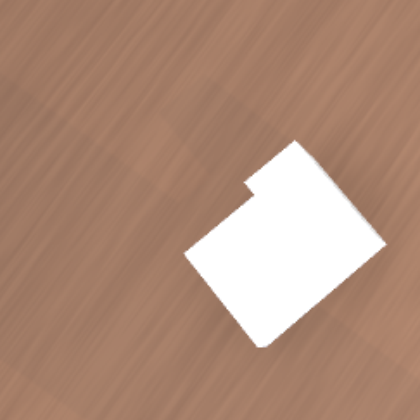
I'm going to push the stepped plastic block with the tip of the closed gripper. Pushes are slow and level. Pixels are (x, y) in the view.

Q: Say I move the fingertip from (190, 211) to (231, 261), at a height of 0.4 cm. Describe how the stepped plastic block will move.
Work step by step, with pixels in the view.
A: In the view, it goes mostly down.
The center of mass is at (297, 235). Projected to the push's height, it's at (302, 237).
The push's line passes left of the center of mass.
Pushing down, left of the center of mass, turns it counterclockwise.
Answer: It slides, and turns counterclockwise by about 25° (seen from above).
